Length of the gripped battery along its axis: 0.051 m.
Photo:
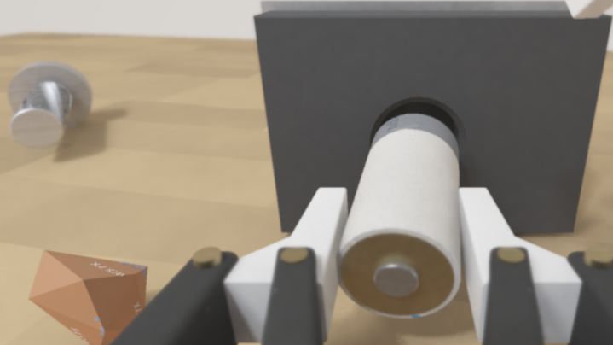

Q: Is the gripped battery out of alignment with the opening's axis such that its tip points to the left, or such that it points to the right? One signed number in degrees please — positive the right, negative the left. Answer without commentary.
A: 6

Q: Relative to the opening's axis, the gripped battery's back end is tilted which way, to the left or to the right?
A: left

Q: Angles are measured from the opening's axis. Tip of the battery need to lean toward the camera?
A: No

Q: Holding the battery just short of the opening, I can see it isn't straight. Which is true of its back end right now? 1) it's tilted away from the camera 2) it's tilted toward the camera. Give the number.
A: 1

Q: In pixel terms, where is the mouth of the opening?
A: (418, 144)

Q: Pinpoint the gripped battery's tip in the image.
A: (414, 152)

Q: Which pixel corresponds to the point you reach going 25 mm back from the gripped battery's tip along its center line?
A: (407, 203)

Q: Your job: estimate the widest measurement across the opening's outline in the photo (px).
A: 85 px

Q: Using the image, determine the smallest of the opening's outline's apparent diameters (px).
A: 79 px

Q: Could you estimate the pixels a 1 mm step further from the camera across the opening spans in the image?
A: 3.0

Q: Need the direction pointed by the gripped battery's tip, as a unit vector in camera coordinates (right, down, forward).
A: [0.10, -0.53, 0.84]

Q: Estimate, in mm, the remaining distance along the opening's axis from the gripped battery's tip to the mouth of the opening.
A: 7.0 mm

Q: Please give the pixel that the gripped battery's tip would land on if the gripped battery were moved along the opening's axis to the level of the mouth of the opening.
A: (414, 144)

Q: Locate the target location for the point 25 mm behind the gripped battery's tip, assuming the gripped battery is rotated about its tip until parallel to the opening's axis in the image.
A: (417, 190)

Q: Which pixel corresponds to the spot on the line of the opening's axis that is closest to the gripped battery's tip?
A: (418, 153)
